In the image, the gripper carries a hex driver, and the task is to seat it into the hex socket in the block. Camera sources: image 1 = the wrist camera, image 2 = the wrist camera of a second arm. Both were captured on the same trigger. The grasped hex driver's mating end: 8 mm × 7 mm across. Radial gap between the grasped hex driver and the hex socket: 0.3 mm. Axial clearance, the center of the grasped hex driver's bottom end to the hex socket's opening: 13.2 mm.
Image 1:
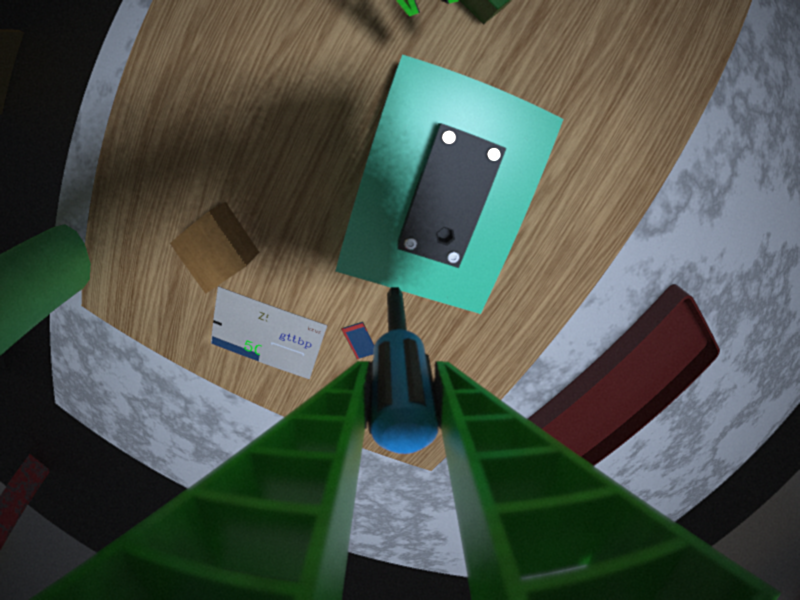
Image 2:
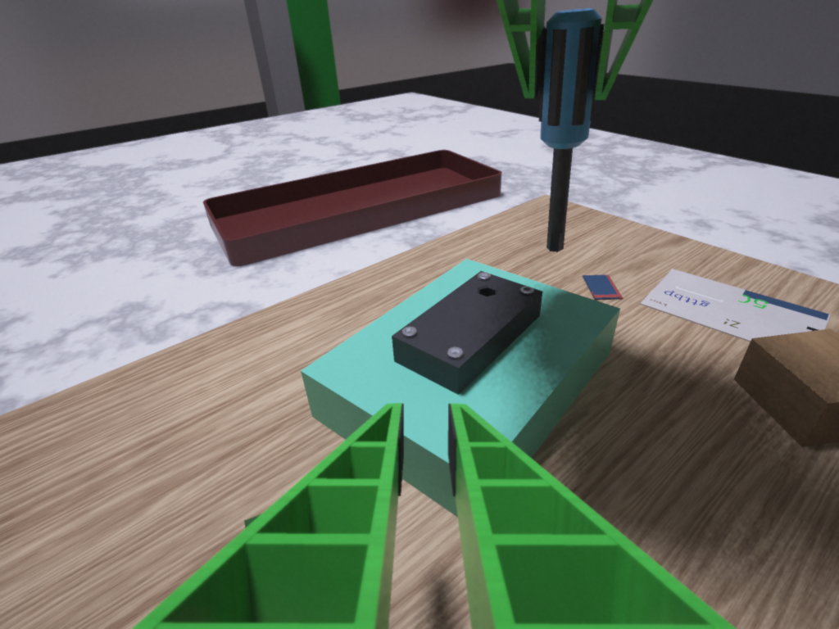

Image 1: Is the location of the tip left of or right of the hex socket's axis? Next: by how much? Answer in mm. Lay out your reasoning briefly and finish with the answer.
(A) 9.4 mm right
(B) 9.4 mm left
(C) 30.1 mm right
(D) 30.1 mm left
Tip at (394, 292), hex socket at (445, 236)
Gap along the axis ≈ 13.2 mm
Pushed straight in, it lands at (394, 282)
Its miss has a component of 56.9 px left
Scale that way ≈ 1.89 px/mm
Offset = 56.9 / 1.89 = 30.1 mm
Answer: D
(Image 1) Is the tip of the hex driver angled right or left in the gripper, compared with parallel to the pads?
left
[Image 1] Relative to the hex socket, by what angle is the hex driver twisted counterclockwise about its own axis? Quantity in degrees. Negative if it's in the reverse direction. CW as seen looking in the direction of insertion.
18
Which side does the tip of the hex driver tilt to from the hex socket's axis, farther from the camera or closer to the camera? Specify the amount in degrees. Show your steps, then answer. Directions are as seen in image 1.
Tip at (394, 292)
50 mm back along its center line: (398, 347)
If it were straight, that would be at (393, 349)
The difference has a component of 1.0 px closer to the camera
At about 2.1 px/mm, that's 1.0 / 2.1 = 0.5 mm
Its tail end leans asin(0.5 / 50) = 1° that way, so its tip points farther from the camera
Answer: farther, 1°
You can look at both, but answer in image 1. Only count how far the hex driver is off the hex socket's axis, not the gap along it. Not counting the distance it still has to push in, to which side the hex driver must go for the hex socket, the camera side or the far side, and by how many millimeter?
To the camera side, 21.7 mm.
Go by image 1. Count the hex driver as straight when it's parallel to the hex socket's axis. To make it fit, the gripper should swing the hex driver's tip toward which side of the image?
Right
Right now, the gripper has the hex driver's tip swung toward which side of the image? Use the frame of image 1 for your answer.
Left
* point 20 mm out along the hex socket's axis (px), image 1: (450, 249)
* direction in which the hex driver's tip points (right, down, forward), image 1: [-0.04, -0.42, 0.90]
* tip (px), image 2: (554, 249)
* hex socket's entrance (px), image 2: (487, 290)
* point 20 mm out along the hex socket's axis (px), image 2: (489, 253)
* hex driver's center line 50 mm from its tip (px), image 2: (563, 143)
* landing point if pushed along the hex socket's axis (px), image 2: (551, 272)
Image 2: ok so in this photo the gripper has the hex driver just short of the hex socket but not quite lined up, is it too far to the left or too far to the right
too far to the right
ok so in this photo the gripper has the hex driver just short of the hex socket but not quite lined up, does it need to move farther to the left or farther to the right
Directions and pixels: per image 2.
farther to the left
